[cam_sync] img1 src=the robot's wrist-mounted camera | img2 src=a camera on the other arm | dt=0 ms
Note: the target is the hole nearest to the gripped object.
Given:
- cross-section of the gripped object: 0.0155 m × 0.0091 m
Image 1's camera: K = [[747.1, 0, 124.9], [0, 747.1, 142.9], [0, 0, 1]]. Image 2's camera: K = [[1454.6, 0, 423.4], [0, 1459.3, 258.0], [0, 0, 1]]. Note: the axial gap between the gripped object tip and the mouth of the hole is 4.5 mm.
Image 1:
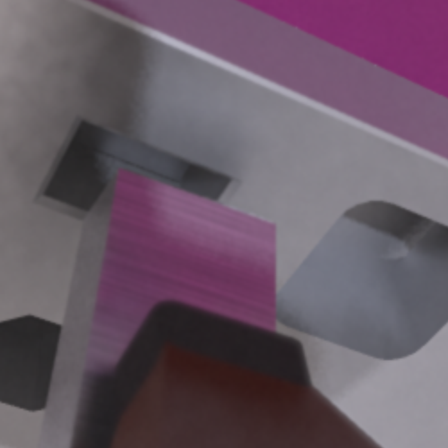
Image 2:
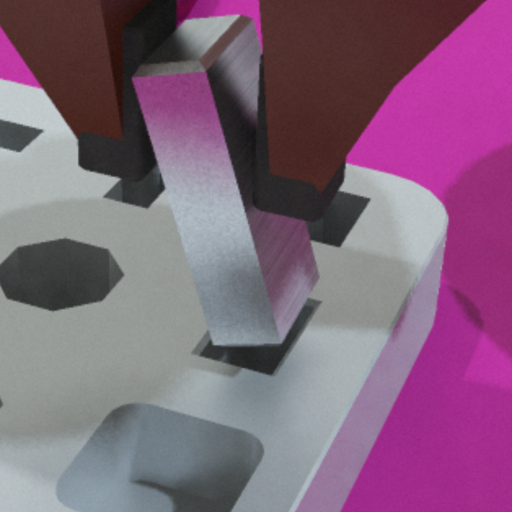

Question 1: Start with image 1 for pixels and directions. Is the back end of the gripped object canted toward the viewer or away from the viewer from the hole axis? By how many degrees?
16° away
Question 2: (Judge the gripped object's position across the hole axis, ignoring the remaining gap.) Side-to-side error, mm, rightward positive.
3.9 mm
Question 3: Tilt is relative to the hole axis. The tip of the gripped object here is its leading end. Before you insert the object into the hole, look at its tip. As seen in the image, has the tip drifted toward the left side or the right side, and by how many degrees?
The right side, 8 degrees
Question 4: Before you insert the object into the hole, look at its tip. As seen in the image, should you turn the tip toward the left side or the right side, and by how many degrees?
The left side, 8 degrees
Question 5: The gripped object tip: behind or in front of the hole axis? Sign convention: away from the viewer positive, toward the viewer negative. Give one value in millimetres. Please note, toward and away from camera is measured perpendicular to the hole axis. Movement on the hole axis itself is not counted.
-0.7
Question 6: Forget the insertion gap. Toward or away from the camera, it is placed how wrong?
Too much toward the camera
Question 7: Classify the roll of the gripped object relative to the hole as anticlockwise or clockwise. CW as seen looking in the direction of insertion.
anticlockwise
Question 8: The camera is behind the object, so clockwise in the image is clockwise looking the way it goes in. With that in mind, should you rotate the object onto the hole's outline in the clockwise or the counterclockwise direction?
Rotate it in the clockwise direction.
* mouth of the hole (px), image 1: (136, 192)
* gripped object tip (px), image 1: (178, 213)
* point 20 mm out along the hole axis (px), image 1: (137, 349)
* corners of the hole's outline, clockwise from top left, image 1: (81, 123), (232, 184), (185, 252), (41, 199)
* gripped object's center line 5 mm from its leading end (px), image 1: (173, 258)
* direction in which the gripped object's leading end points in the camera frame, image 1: [0.13, -0.76, 0.64]
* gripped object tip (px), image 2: (269, 316)
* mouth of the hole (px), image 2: (258, 326)
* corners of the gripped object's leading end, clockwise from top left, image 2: (261, 289), (311, 288), (278, 345), (225, 347)
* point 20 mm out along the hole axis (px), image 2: (266, 196)
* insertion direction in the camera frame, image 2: [-0.11, 0.83, 0.55]
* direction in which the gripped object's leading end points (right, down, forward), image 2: [0.19, 0.86, 0.48]
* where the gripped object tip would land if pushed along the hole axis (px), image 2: (268, 344)
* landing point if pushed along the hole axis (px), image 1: (176, 184)
